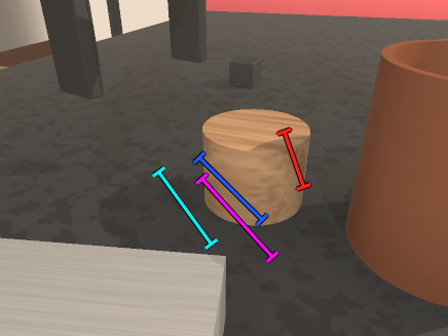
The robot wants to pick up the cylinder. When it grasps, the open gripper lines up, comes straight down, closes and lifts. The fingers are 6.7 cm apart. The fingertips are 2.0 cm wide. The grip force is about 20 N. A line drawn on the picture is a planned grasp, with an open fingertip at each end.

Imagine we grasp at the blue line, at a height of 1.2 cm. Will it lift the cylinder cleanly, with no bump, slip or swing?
Yes
